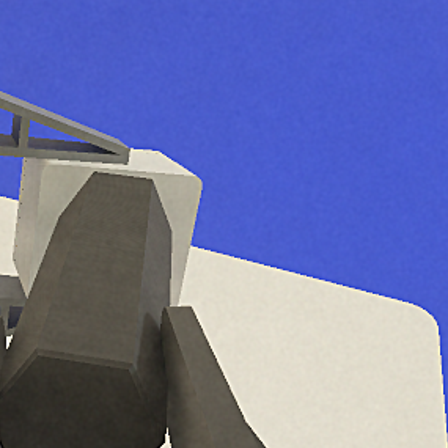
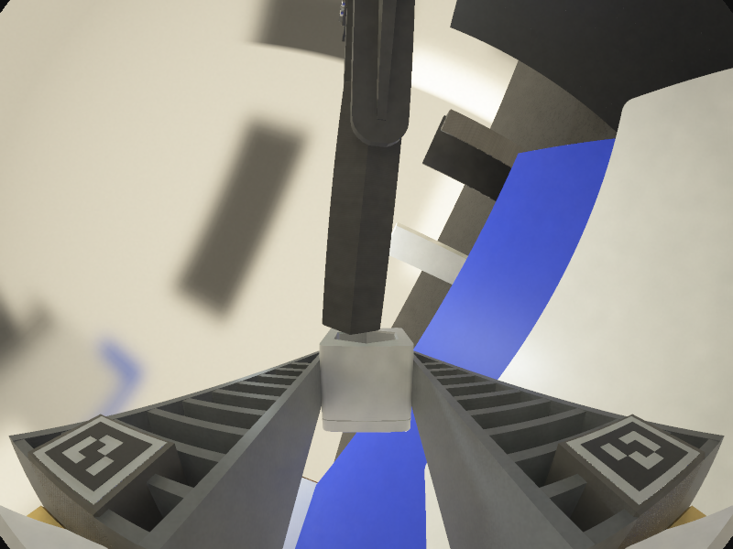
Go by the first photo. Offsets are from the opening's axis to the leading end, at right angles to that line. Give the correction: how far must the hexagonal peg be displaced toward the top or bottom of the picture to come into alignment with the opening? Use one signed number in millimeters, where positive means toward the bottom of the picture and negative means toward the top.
+6 mm
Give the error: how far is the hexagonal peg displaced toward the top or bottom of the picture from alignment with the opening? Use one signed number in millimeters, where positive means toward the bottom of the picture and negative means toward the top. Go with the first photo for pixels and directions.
-6 mm
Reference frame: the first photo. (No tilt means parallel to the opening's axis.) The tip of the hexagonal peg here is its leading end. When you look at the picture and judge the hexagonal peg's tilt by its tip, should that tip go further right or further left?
The tip should go further left.
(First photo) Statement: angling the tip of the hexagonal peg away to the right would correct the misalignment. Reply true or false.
false
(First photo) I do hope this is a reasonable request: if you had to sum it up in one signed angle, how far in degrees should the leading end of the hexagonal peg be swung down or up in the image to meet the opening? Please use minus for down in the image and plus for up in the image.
-4°
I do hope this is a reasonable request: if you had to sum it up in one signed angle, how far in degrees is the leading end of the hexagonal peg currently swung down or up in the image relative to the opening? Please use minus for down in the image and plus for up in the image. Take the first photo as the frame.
+4°
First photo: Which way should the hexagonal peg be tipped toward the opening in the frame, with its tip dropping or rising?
dropping
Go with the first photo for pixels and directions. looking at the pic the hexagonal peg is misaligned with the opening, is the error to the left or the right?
to the left
